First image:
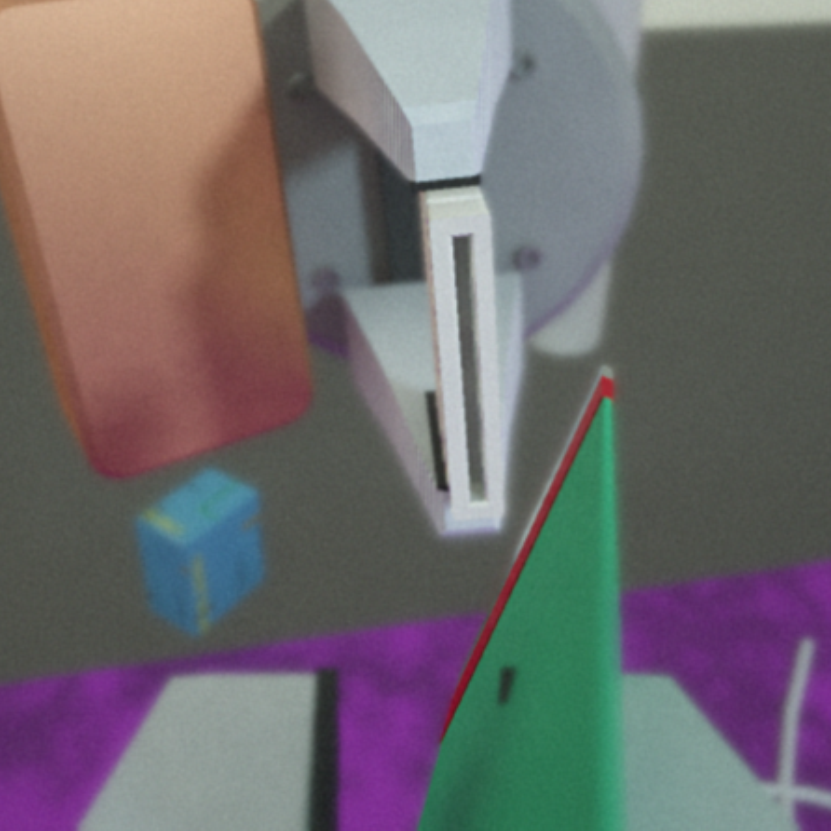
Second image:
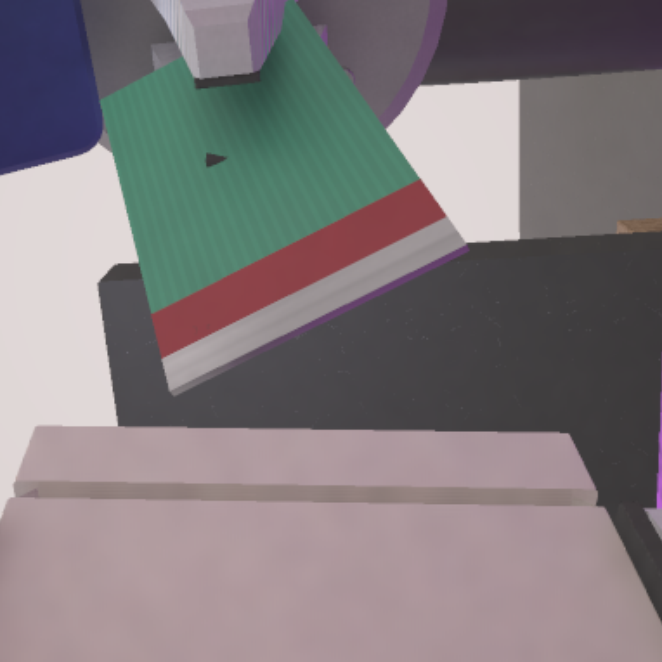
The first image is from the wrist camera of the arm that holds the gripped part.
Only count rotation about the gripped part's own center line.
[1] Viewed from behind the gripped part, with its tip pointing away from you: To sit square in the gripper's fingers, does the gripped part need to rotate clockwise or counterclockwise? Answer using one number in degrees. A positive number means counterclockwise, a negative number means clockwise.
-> 20

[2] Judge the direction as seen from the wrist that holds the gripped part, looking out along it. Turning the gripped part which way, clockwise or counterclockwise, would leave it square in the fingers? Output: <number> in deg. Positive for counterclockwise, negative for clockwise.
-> 20

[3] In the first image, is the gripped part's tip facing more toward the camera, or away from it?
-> Away
